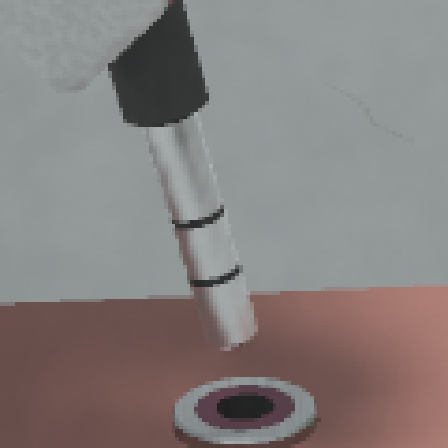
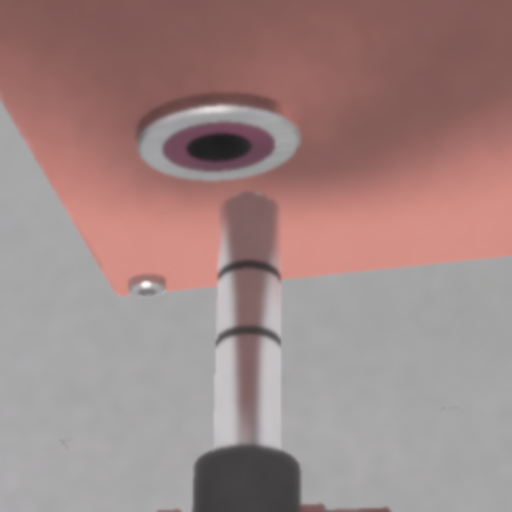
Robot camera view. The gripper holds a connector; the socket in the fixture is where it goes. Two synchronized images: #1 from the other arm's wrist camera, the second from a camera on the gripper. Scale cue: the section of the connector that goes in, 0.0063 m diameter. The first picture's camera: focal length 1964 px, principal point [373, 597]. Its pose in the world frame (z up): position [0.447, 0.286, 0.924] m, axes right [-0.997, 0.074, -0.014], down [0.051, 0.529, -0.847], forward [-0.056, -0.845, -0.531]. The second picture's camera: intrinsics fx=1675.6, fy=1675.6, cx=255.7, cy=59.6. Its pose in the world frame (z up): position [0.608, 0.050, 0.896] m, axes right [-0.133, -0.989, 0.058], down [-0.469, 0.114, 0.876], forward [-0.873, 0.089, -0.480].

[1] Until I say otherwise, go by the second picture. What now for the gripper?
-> Swing the connector's rear end 4° right and 11° to the far side, pivoting on its leading end. Move the connector 3.0 mm left and 1.3 mm to the far side. Then push it straight in.
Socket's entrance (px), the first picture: [244, 407]
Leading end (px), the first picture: [233, 341]
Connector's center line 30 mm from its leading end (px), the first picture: [166, 107]
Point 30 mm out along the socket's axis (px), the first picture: [232, 169]
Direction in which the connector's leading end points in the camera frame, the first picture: [0.21, 0.80, 0.56]
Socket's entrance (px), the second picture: [218, 147]
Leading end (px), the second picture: [250, 204]
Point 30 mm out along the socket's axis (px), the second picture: [233, 421]
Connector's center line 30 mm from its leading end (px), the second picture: [247, 469]
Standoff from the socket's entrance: 7.4 mm
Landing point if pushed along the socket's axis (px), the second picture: [246, 140]
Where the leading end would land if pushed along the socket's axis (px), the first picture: [237, 396]
